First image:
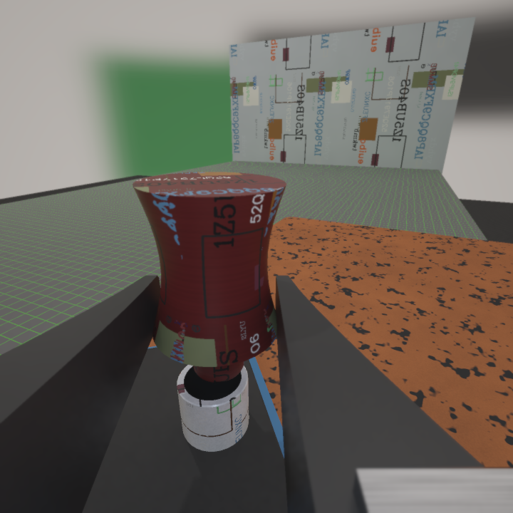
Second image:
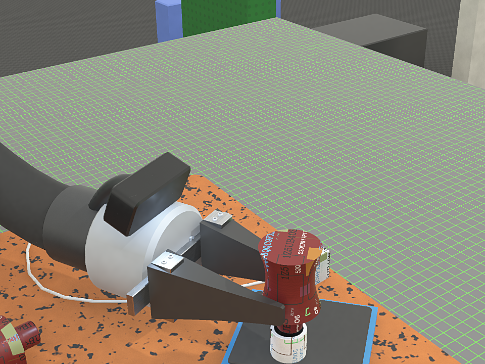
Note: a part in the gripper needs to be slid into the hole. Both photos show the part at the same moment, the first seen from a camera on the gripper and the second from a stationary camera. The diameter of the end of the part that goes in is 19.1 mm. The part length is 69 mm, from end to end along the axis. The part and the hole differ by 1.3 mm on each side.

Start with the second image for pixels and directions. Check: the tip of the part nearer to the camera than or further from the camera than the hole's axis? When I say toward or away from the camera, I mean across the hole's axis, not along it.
Nearer

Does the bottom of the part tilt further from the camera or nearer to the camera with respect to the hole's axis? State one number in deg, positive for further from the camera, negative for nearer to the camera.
1
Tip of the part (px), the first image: (219, 364)
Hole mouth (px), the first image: (212, 377)
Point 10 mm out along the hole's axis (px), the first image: (211, 356)
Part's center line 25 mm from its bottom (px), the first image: (216, 307)
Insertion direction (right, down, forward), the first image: [0.00, 0.93, 0.38]
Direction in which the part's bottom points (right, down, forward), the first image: [-0.02, 0.93, 0.38]
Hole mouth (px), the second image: (288, 327)
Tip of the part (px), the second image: (289, 325)
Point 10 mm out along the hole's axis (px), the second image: (288, 316)
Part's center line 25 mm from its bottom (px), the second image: (289, 297)
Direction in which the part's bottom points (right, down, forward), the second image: [0.02, 0.88, 0.48]
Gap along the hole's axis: 4.5 mm
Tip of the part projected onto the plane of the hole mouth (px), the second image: (289, 330)
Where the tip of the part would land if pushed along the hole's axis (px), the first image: (219, 373)

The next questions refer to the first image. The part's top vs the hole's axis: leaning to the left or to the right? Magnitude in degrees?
1 degree right

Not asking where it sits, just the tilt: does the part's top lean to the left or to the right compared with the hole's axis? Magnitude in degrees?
1 degree right
